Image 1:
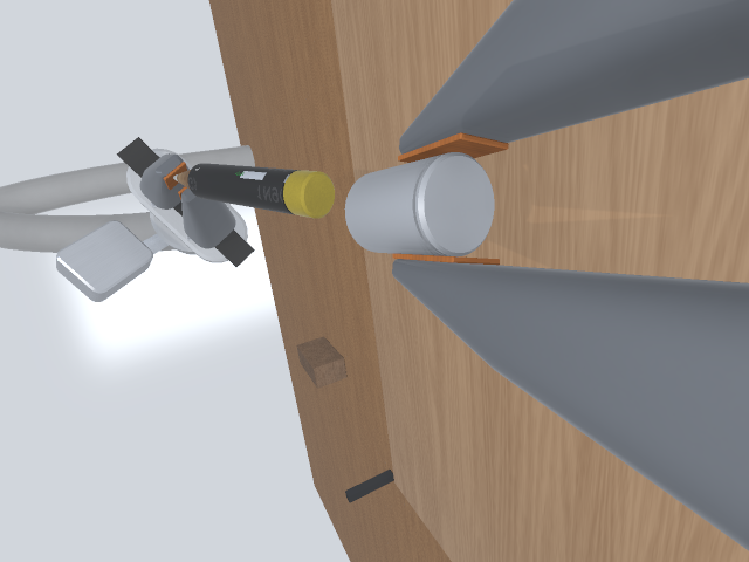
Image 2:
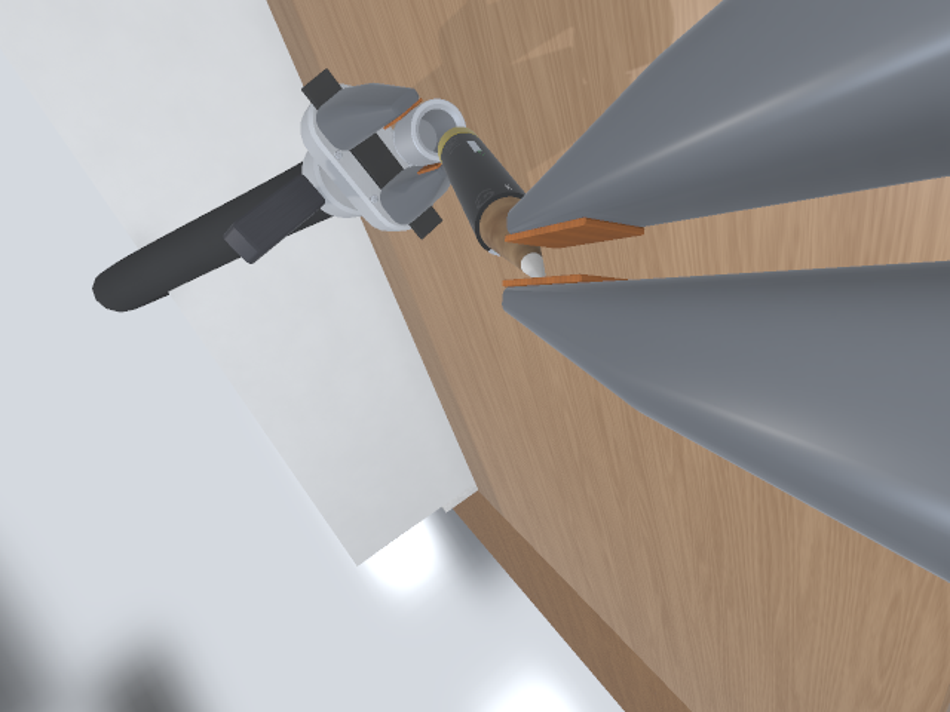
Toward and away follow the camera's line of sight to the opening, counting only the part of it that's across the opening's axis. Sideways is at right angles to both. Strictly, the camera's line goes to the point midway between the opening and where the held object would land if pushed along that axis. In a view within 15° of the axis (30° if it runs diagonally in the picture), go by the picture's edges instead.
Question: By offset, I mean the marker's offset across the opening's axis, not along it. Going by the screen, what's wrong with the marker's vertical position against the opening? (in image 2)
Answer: It's low

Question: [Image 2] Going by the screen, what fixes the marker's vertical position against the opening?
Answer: Bring it higher

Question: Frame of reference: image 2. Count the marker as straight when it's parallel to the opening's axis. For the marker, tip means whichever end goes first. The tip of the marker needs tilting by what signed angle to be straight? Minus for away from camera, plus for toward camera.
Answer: +15°

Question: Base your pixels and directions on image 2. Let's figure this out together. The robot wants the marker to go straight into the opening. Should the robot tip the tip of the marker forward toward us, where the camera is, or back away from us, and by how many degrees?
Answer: Forward toward us, 15 degrees.

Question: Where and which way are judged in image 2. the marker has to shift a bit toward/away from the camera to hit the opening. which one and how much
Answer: away, 4.6 mm

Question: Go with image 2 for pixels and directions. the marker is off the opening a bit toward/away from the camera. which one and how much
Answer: toward, 4.6 mm

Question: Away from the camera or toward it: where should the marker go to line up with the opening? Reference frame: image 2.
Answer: Away from it

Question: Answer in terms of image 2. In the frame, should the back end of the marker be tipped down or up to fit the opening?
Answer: up

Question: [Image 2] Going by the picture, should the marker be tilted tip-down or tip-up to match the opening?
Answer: tip-down
